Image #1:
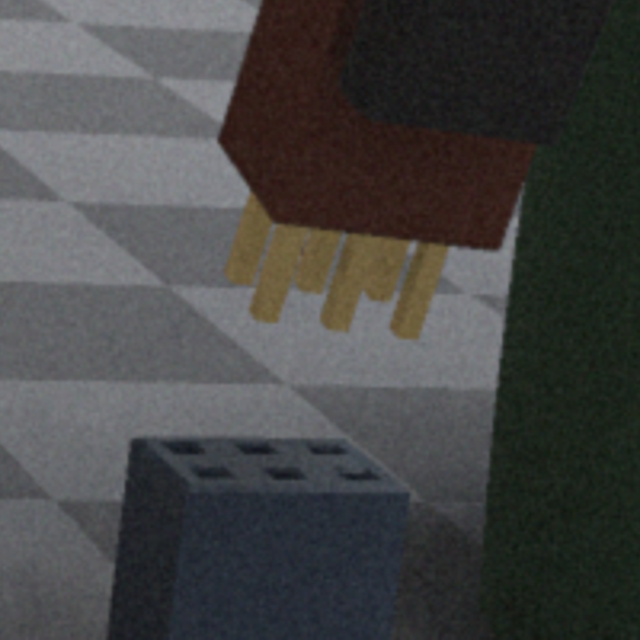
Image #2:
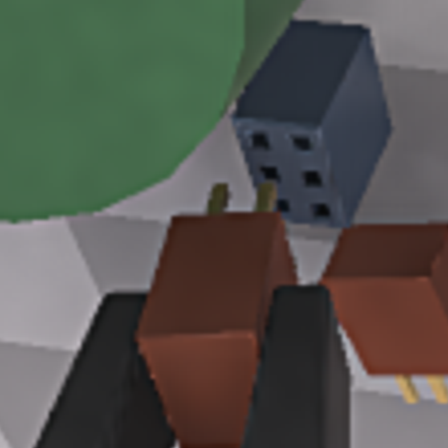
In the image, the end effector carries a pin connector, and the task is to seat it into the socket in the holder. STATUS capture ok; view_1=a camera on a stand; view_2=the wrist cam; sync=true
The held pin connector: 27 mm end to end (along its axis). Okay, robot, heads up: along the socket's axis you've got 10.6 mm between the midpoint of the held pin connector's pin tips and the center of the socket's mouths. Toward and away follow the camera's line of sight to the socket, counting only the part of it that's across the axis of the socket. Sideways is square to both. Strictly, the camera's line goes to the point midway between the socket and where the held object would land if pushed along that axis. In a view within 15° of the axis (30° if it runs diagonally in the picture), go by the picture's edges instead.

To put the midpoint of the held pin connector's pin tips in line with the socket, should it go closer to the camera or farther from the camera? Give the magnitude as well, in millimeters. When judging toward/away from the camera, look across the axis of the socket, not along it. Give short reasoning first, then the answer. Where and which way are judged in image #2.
Image #2: tip at (255, 226), socket at (290, 177)
Image #1: tip at (320, 306), socket at (270, 460)
Let g be the gap along the axis, d the offset away from image #2's camera, and s the offset to the right in image #2
s ≈ -0.9 mm
In image #2 it looks 6.6 mm out along the axis: 0.74 g + 0.67 d = 6.6
In image #1 it looks 2.0 mm across the axis (right is positive): -0.99 d - 0.13 s = 2.0
Solving: g = 10.6 mm, d = -1.9 mm
So: 1.9 mm farther
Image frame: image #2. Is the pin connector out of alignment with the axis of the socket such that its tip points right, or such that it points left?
Left
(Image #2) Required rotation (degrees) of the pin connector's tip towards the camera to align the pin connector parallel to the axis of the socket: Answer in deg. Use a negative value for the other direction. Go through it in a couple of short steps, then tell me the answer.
Tip at (255, 226)
20 mm back along its center line: (226, 348)
If it were straight, that would be at (189, 359)
The difference has a component of 21.8 px closer to the camera
At about 5.58 px/mm, that's 21.8 / 5.58 = 3.9 mm
Its tail end leans asin(3.9 / 20) = 11° that way, so its tip points farther from the camera
So: 11
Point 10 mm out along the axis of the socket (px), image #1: (288, 313)
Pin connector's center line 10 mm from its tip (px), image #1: (365, 170)
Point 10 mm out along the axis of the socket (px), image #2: (260, 236)
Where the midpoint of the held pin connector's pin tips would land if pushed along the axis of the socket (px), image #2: (287, 163)
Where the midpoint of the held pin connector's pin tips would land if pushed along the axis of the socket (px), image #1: (300, 461)
